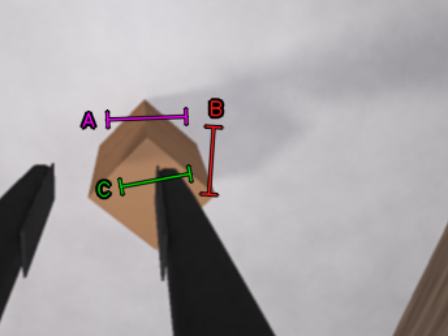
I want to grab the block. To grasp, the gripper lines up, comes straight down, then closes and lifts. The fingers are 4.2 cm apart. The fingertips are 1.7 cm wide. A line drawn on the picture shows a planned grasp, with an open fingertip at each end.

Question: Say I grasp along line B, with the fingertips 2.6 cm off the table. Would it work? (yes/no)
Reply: no
